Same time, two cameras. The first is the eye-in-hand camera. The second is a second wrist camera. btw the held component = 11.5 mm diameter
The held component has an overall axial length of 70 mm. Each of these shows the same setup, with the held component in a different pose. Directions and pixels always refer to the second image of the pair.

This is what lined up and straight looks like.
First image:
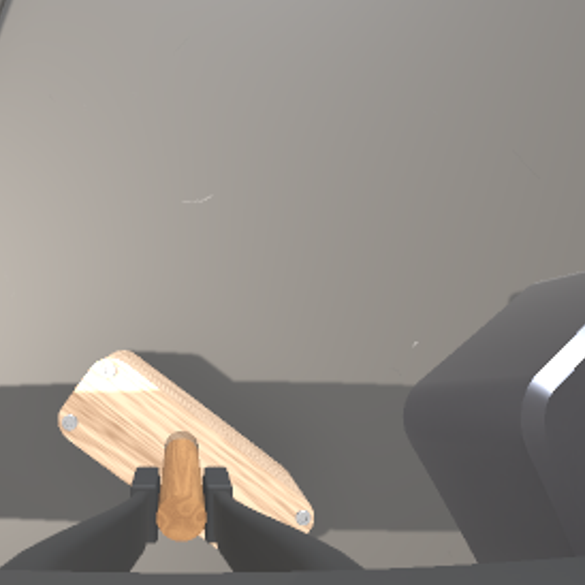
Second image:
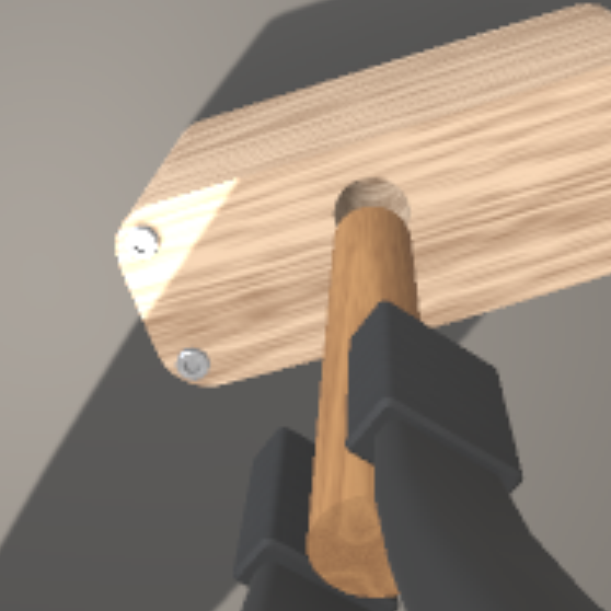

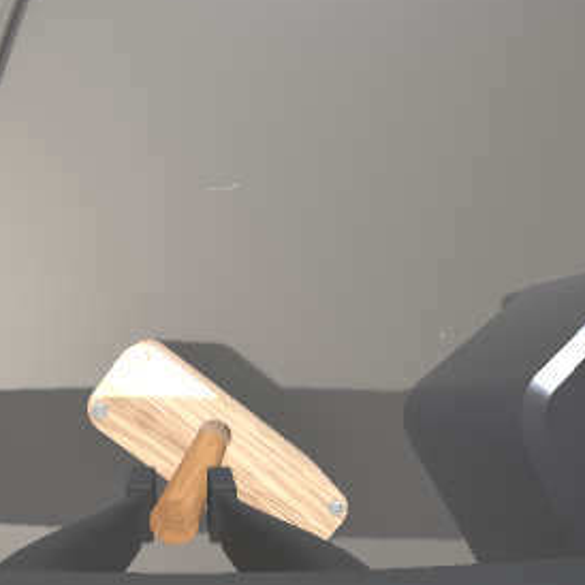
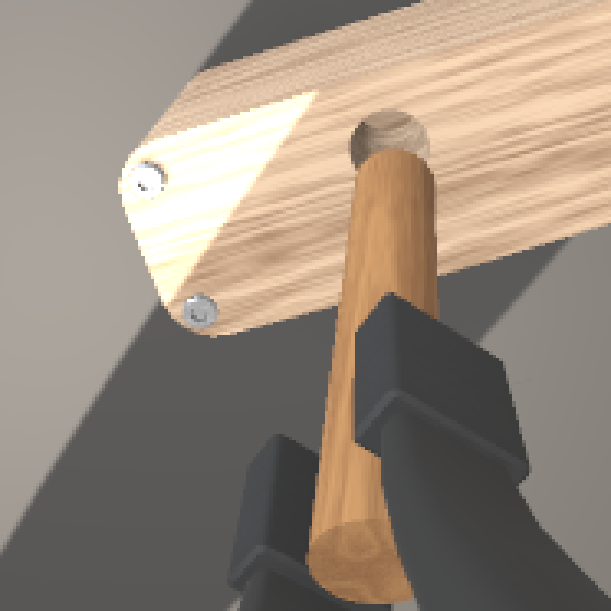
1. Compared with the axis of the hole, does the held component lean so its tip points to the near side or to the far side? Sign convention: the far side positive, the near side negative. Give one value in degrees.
-9

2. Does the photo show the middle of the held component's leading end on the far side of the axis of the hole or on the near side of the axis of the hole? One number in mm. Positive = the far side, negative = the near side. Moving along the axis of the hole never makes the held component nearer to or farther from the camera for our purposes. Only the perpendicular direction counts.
2.9
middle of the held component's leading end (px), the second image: (394, 185)
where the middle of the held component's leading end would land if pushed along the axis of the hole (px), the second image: (393, 166)
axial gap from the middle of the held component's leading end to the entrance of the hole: 8.8 mm

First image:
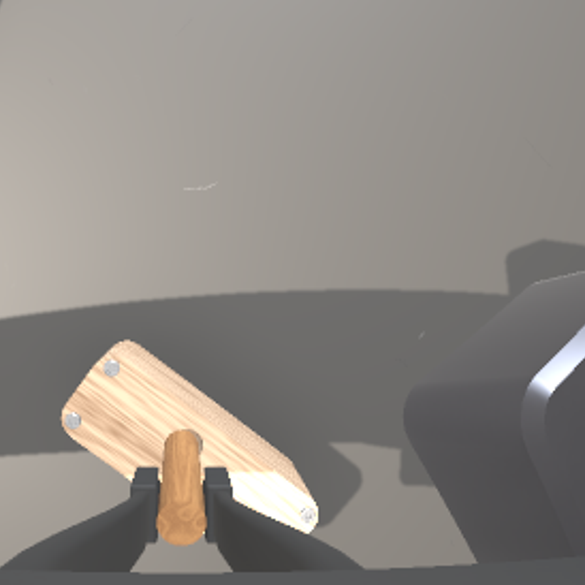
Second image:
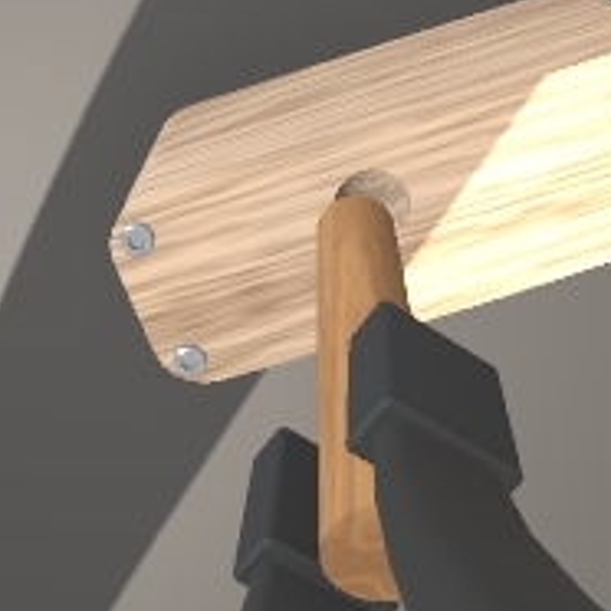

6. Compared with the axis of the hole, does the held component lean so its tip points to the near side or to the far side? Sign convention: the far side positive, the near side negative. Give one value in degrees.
0

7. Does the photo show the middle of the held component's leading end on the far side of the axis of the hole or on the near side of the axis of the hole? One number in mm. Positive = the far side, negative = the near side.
-0.5
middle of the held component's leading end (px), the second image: (355, 232)
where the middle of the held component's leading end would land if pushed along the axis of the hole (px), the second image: (353, 205)
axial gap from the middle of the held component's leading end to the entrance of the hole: 10.6 mm

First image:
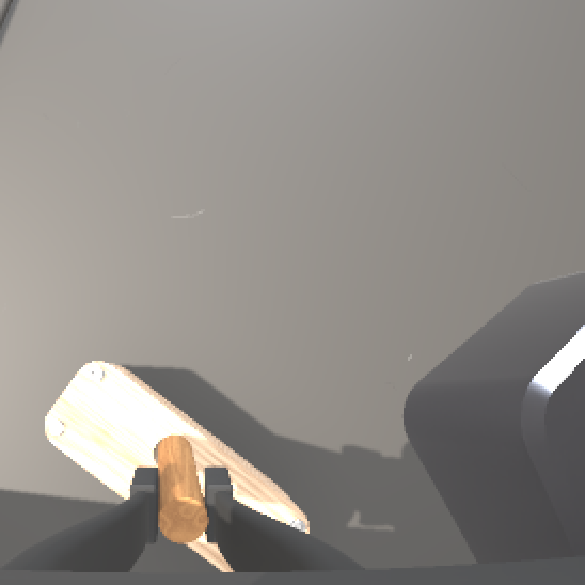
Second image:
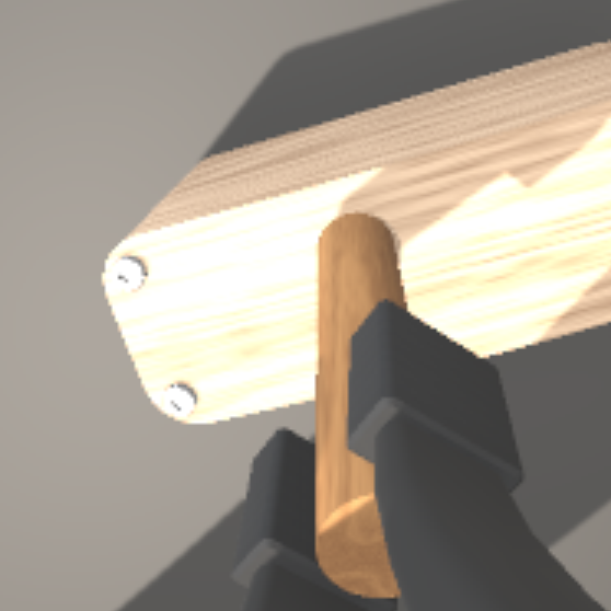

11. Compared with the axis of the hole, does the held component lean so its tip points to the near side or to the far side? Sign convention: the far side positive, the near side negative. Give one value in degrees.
-1

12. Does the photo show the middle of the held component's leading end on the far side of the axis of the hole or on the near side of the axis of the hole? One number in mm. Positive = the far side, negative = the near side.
-2.0
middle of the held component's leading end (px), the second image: (356, 249)
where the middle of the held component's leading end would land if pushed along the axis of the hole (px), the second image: (359, 237)
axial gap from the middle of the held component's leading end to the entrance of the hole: 5.5 mm

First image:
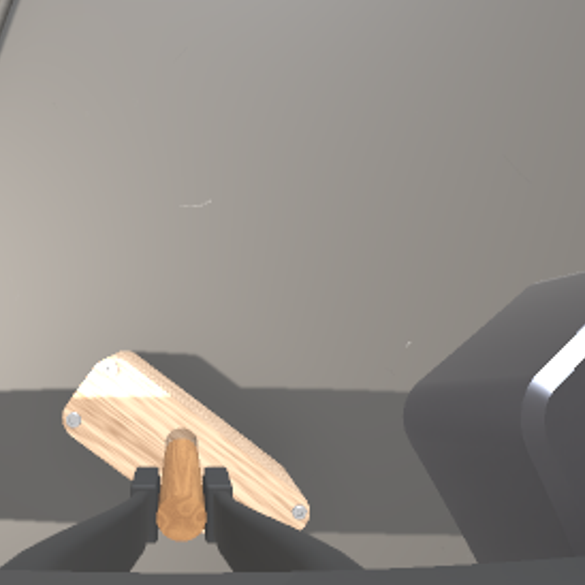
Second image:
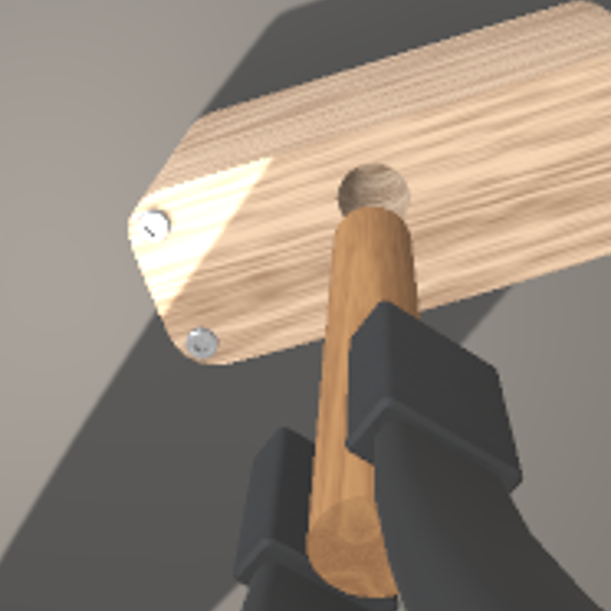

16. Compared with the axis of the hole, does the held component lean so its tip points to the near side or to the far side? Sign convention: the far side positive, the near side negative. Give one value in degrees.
0

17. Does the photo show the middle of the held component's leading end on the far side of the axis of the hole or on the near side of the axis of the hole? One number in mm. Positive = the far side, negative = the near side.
-0.1
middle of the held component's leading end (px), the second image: (372, 242)
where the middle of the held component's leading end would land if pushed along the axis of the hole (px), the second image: (372, 197)
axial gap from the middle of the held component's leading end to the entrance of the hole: 20.7 mm
